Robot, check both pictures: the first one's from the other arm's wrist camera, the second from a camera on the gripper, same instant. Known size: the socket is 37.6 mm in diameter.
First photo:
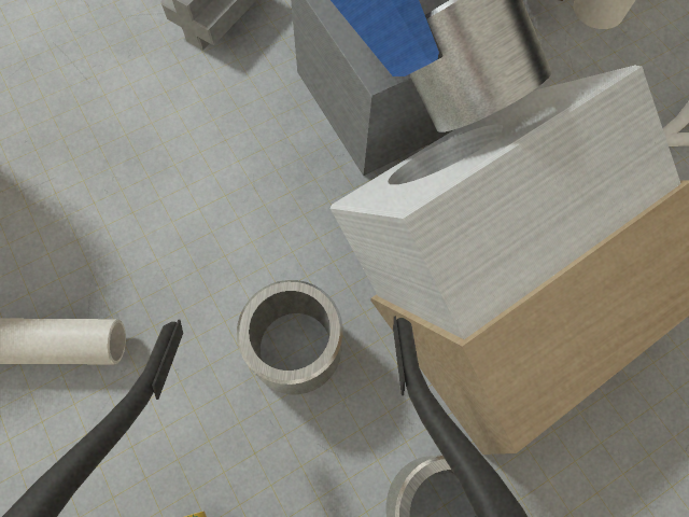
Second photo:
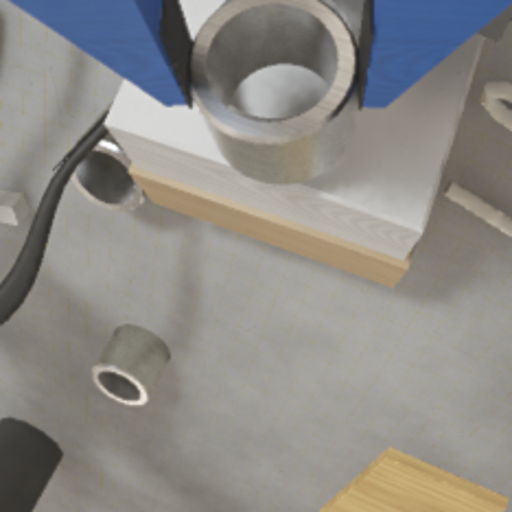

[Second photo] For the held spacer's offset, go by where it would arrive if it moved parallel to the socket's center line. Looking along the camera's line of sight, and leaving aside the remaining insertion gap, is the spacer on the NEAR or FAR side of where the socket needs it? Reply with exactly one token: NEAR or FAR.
NEAR
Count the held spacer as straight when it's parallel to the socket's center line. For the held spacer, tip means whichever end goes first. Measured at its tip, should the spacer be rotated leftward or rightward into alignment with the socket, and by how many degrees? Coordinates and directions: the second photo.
Leftward, 2.2°
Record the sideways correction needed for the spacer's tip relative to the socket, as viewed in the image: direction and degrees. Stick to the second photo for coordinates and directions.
Left, 2.2°
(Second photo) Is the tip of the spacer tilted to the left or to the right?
The tip is tilted to the right.
